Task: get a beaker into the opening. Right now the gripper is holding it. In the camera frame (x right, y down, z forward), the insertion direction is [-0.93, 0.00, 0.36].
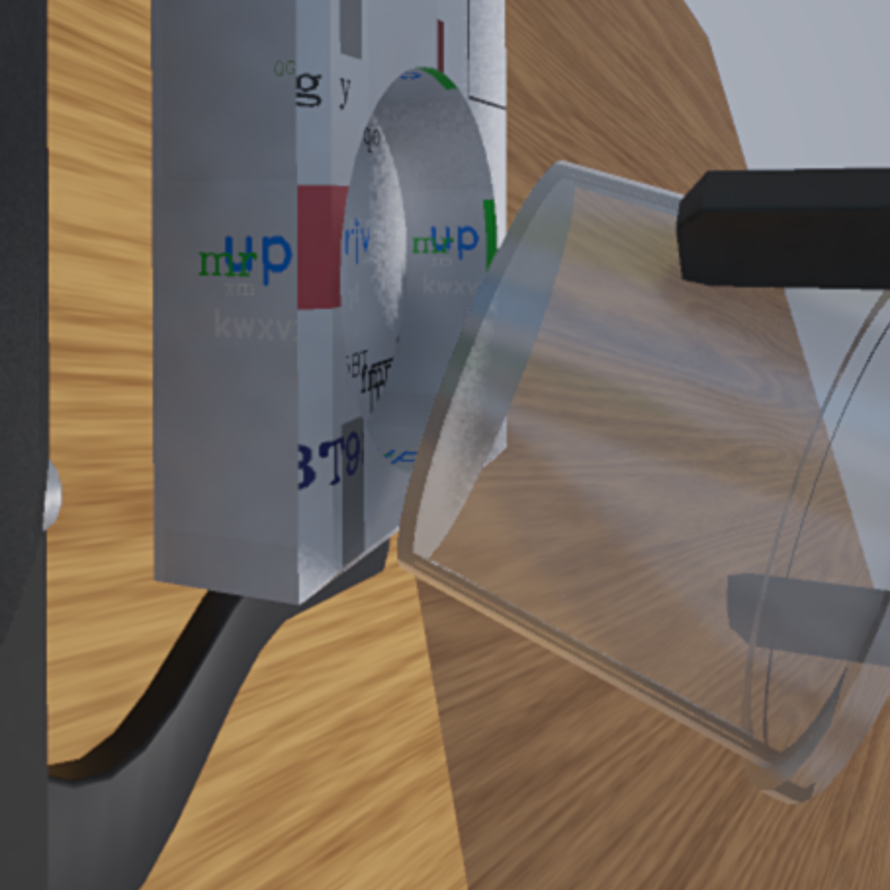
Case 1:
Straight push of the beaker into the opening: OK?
Not yet. Tilt the beaker's back end 19° toward the top of the picture and 9° to the near side, pivoting on its leading end. Move the beaker 9.0 mm toward the top of the picture and 14.8 mm to the far side. Then push it straight in.
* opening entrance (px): (434, 268)
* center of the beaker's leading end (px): (491, 361)
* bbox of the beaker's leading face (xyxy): [397, 161, 568, 568]
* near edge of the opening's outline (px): (341, 254)
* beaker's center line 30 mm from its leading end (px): (827, 498)
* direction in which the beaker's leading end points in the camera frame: [-0.91, -0.34, 0.24]
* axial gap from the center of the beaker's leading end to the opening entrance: 11.9 mm
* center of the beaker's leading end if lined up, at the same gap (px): (539, 270)
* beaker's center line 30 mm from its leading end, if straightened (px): (853, 381)
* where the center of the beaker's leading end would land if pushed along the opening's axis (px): (371, 354)
